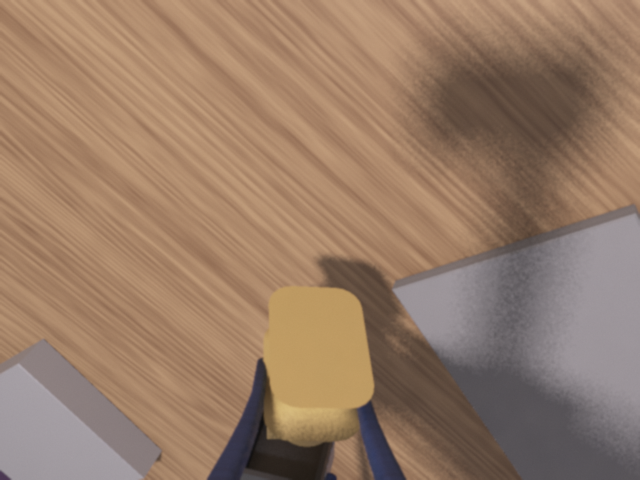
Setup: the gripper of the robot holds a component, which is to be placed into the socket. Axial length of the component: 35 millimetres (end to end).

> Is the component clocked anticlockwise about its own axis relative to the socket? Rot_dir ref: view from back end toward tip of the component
Yes
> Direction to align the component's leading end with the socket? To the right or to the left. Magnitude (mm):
Left, 4.6 mm
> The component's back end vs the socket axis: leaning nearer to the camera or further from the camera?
Nearer
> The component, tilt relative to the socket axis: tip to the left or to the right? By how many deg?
Left, 8°
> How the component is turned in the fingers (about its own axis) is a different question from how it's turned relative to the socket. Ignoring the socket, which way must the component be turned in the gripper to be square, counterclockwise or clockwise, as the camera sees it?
It must be turned clockwise in the gripper.
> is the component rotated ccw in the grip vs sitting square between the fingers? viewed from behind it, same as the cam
yes
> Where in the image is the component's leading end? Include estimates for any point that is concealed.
x=301, y=412
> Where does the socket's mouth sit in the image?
x=288, y=443
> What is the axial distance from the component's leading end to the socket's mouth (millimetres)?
16.6 mm
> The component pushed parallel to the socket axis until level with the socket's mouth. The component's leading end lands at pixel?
x=302, y=441
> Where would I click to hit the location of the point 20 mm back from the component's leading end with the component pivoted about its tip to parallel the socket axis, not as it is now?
x=299, y=371
